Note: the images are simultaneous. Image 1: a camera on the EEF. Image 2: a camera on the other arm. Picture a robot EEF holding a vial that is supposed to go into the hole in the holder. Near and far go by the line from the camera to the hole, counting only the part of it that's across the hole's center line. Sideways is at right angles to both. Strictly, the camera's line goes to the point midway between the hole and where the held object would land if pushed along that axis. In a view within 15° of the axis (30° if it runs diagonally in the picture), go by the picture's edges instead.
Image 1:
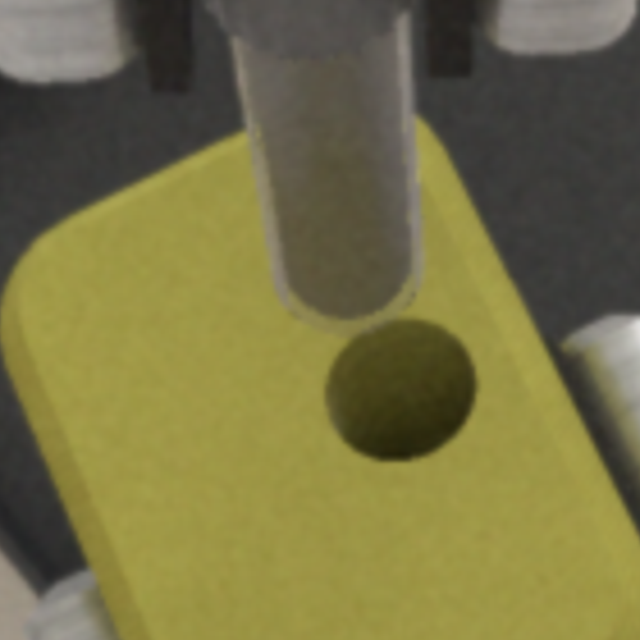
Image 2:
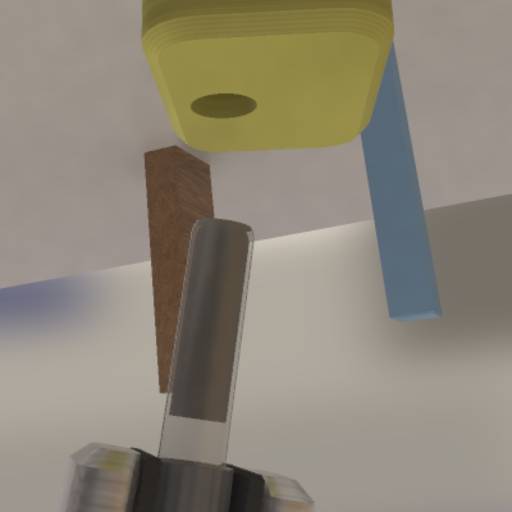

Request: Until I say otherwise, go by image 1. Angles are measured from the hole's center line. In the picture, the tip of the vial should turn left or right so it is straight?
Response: right
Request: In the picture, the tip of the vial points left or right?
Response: left
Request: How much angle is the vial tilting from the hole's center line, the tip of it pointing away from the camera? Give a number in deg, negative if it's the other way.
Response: 0
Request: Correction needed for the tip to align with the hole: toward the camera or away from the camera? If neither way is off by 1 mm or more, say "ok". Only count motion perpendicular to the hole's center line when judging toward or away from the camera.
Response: ok
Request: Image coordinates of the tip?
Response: (348, 274)
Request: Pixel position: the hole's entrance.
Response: (400, 389)
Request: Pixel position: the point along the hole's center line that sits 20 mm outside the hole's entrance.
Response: (329, 249)
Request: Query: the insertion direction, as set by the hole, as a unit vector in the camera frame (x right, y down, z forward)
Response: [0.22, 0.31, 0.93]
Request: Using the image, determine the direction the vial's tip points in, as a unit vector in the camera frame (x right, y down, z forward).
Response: [0.08, 0.37, 0.92]
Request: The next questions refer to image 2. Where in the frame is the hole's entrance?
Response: (223, 106)
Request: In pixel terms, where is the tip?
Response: (224, 225)
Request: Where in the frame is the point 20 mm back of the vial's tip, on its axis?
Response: (202, 384)
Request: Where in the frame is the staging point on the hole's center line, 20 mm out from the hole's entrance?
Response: (227, 250)
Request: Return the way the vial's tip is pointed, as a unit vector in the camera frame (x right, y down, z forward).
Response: [0.13, -0.94, 0.31]
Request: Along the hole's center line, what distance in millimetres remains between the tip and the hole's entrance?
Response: 17 mm
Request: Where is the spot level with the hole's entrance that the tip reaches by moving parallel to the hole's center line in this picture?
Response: (221, 106)
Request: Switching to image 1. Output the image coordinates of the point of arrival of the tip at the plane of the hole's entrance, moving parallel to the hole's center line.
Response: (406, 389)
